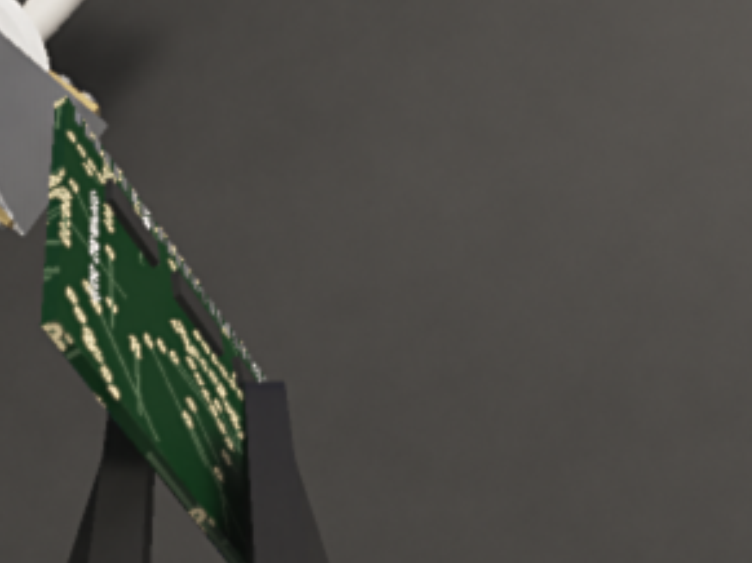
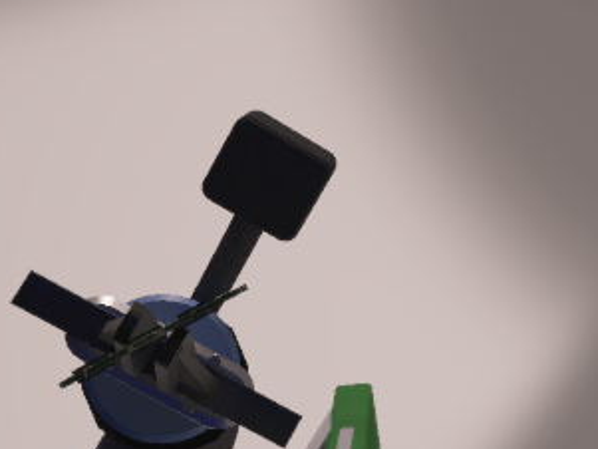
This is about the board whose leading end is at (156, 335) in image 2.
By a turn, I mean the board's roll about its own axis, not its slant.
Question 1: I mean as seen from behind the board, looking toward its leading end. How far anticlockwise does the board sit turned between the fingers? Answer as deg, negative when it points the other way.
+31
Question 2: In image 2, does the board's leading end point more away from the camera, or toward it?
Toward
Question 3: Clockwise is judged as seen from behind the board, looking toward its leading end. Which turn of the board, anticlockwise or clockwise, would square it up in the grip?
Clockwise
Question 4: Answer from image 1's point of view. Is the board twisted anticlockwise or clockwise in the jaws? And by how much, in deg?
31° anticlockwise
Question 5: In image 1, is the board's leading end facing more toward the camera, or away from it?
Away
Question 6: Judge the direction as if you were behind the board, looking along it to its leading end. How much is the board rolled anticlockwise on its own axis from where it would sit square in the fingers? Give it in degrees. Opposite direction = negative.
+31
